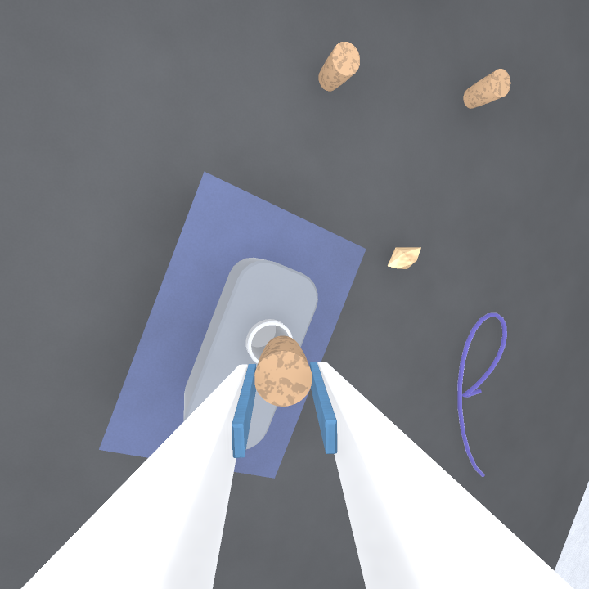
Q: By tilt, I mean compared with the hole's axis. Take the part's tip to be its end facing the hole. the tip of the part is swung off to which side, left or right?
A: right

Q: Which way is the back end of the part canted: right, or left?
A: It's canted left.

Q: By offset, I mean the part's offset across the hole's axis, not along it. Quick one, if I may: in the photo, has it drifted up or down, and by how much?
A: Up, 2.5 mm

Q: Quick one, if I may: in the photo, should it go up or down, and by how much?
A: Down, 2.5 mm

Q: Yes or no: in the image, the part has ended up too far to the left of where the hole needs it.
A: Yes
